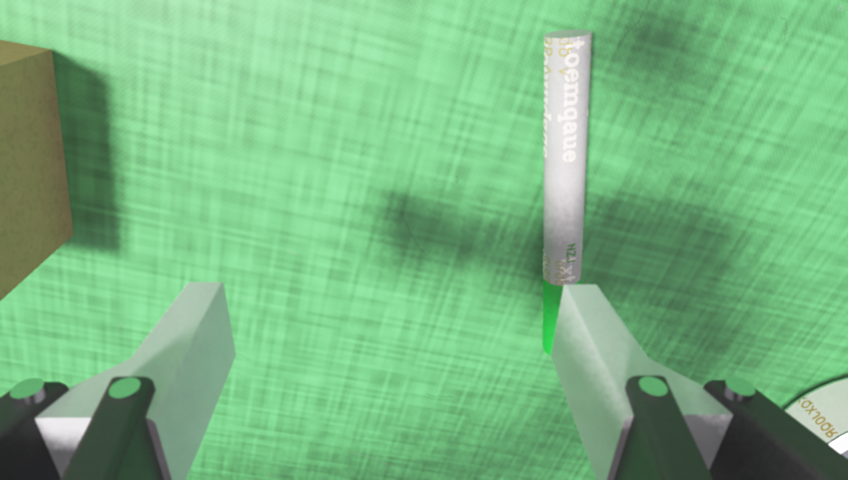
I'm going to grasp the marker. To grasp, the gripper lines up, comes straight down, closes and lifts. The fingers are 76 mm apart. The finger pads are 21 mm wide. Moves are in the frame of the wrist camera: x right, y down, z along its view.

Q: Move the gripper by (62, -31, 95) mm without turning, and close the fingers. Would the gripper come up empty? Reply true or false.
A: false

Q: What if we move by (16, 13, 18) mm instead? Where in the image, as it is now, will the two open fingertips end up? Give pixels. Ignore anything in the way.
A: (315, 360) and (599, 360)

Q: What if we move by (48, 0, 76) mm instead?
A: (432, 290) and (633, 291)

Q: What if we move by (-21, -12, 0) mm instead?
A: (140, 269) and (469, 271)

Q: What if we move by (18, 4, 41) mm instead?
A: (336, 314) and (581, 315)
